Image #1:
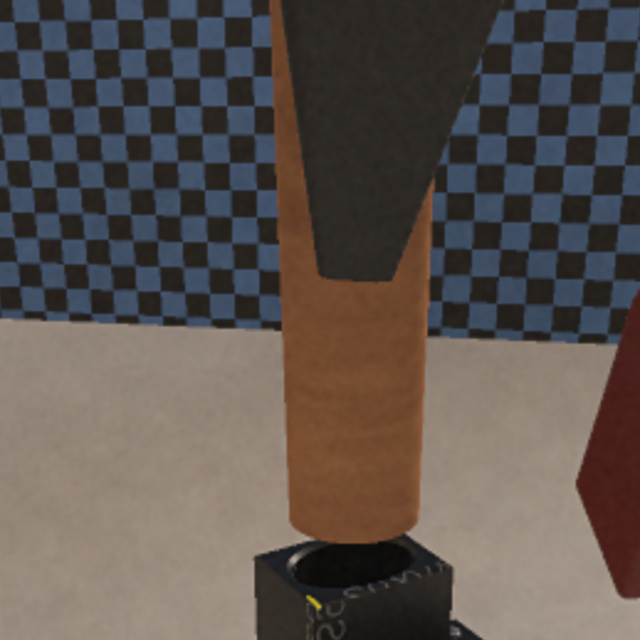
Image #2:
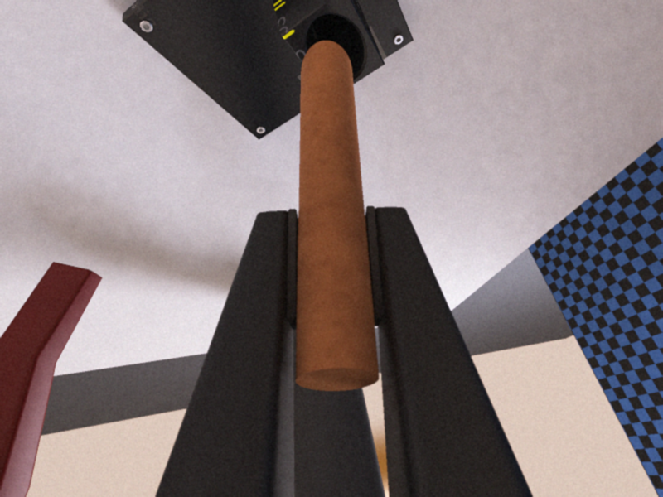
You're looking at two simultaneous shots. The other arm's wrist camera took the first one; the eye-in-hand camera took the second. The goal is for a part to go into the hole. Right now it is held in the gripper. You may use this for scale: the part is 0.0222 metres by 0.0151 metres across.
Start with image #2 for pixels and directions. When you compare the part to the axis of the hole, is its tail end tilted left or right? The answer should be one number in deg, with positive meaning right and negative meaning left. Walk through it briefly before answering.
Tip at [326, 77]
50 mm back along its center line: [331, 217]
If it were straight, that would be at [369, 215]
The difference has a component of 35.5 px left
At about 4.34 px/mm, that's 35.5 / 4.34 = 8.2 mm
Its tail end leans asin(8.2 / 50) = 9° that way, so its tip points right
=> -9
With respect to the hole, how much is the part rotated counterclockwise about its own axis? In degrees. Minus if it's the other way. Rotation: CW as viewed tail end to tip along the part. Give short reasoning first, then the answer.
Across its tip, its midline runs from [301, 78] to [352, 76]
Matched to the hole, that would run from [305, 88] to [349, 65]
So it's rolled about 29° clockwise
=> -29
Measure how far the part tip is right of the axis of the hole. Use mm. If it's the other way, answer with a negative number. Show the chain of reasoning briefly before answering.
Tip at [326, 77], hole at [336, 51]
Gap along the axis ≈ 11.4 mm
Pushed straight in, it lands at [319, 53]
Its miss has a component of 17.1 px left
Scale that way ≈ 3.27 px/mm
Offset = 17.1 / 3.27 = 5.2 mm
=> -5.2
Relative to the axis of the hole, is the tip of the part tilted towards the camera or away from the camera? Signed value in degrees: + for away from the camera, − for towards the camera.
3
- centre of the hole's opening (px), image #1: [352, 560]
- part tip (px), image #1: [354, 516]
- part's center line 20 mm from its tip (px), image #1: [354, 416]
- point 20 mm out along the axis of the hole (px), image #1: [352, 458]
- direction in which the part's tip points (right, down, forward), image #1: [0.05, 0.83, 0.55]
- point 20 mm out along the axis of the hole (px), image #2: [351, 93]
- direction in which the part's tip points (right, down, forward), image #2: [-0.03, -0.87, 0.49]
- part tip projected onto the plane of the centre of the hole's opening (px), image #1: [353, 575]
